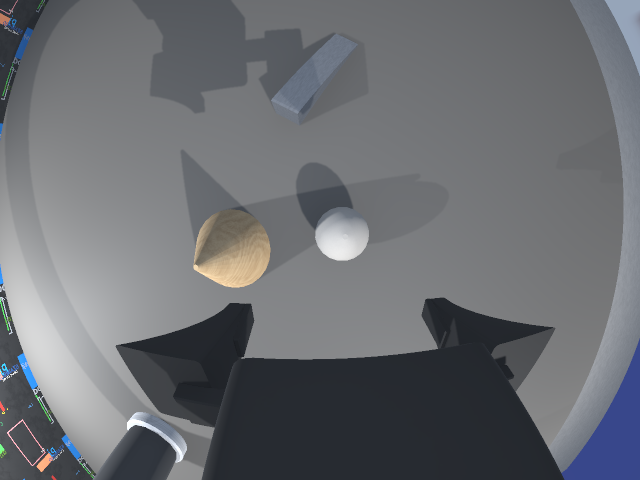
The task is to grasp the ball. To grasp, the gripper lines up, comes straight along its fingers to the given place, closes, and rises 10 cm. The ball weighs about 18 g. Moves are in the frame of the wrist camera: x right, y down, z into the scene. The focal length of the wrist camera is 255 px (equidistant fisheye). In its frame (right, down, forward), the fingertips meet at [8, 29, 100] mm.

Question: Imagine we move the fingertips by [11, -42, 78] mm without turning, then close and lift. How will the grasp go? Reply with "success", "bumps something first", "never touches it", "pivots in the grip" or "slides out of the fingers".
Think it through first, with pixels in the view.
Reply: Open fingertips: [295, 222] and [395, 222]
Their height above the table: 23 mm
Way in: clear.
The fingers overlap it by 18 mm from their tips.
Width at the pads: 36 mm
Once gripped, the pads press on it about 20° from head-on.
Weight: about 18 g
Center of mass: [342, 233]
The pads can hold that.
Answer: success

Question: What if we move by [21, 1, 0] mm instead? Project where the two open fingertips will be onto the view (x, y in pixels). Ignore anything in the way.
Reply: [303, 315] and [462, 305]

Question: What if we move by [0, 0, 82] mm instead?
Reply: [281, 280] and [380, 279]

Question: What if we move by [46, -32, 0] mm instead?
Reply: [365, 232] and [505, 232]
